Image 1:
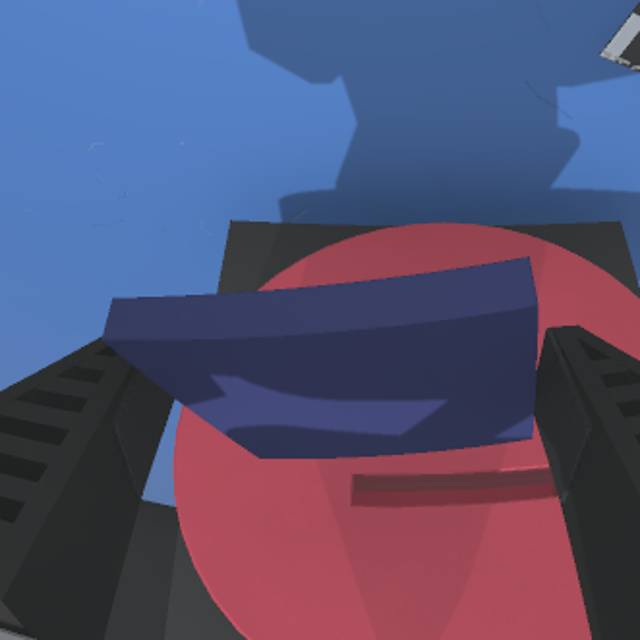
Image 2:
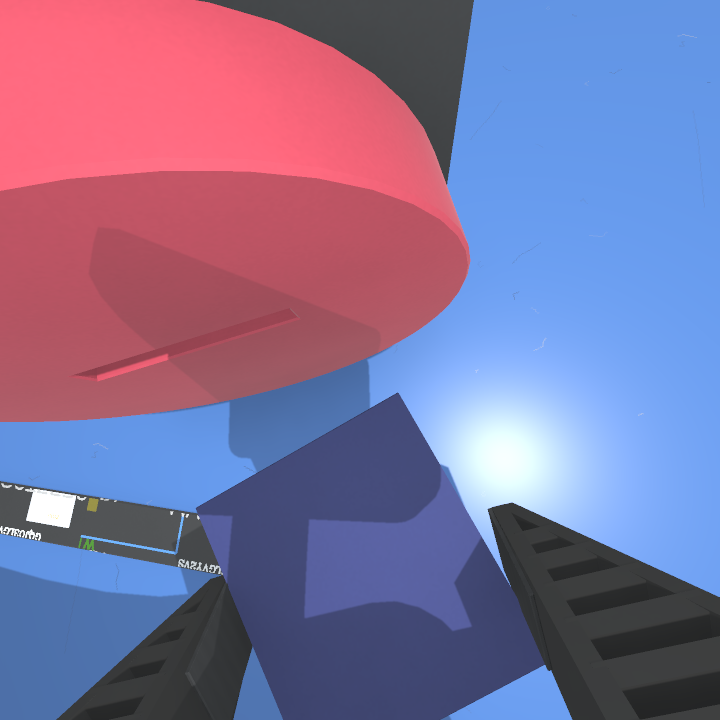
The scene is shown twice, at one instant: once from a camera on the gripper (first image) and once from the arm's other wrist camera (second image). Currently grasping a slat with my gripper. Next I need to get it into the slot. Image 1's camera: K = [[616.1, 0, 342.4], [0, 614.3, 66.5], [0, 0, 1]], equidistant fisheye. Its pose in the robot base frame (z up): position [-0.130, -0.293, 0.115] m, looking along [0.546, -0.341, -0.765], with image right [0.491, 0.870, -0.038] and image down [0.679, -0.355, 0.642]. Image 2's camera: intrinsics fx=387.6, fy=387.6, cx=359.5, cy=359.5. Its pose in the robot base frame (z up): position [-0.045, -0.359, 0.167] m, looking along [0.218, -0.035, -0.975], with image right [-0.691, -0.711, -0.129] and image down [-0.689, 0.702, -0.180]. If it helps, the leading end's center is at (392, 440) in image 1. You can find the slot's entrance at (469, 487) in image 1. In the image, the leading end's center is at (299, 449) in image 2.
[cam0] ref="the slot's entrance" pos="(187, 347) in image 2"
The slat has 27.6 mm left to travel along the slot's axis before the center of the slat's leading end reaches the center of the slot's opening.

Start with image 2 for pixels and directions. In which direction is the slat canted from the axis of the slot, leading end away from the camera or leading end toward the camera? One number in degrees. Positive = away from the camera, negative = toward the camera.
5

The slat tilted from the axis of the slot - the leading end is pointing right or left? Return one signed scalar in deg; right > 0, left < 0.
-13

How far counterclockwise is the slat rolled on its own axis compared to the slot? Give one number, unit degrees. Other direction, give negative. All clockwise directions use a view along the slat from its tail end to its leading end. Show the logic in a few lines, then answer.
Across its leading end, its midline runs from (202, 505) to (398, 393)
Matched to the slot, that would run from (201, 505) to (398, 393)
So it's rolled about 1° counterclockwise
Final answer: 1

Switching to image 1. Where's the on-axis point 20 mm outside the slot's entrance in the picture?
(487, 468)

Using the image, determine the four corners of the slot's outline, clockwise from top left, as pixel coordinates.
(352, 474), (577, 463), (581, 492), (351, 504)

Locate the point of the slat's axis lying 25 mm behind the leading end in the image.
(359, 396)

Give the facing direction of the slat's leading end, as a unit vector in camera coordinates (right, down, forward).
[0.24, 0.75, 0.62]

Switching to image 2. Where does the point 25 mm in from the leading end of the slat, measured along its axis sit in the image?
(356, 565)

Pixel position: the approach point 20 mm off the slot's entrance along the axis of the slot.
(203, 437)

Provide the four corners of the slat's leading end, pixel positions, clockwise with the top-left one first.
(195, 507), (398, 392), (399, 394), (209, 502)

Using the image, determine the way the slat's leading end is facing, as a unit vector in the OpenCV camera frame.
[-0.48, -0.85, 0.22]

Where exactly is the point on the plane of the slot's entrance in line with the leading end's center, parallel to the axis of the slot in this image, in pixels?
(271, 328)

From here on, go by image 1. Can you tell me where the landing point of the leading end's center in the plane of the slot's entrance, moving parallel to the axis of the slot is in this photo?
(384, 472)
